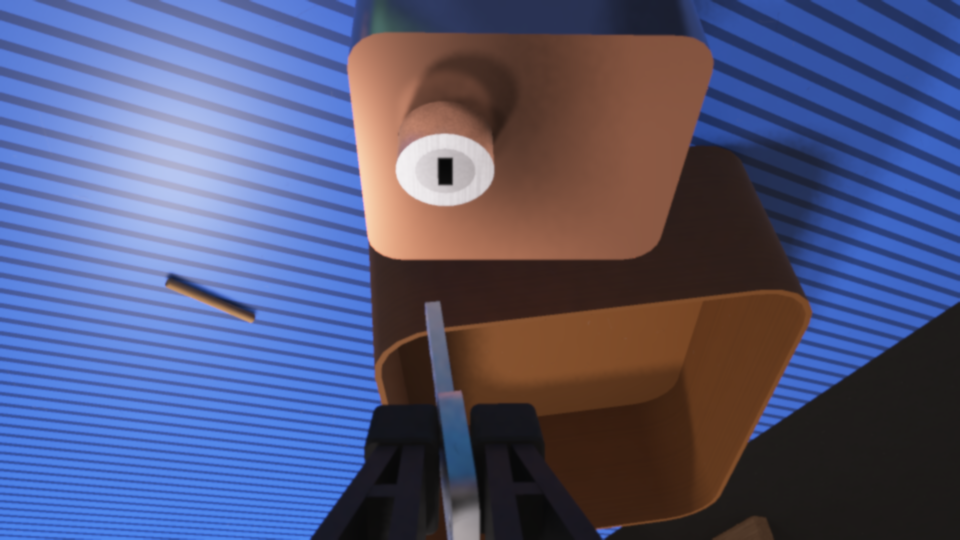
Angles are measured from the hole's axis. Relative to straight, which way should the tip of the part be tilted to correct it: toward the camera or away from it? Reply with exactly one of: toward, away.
toward

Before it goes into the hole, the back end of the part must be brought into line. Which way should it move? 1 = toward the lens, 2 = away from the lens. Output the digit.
2

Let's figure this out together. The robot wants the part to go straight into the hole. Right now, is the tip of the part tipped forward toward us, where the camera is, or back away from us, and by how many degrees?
Back away from us, 14 degrees.

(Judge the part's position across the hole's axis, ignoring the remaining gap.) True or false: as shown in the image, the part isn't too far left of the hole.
False

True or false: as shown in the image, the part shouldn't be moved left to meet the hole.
True

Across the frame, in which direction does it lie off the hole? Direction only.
left

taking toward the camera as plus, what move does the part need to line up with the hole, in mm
+2 mm

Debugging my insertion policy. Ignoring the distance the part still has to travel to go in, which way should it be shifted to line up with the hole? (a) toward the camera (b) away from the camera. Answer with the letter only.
a

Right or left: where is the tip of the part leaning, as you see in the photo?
left

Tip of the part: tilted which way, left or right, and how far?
6° to the left
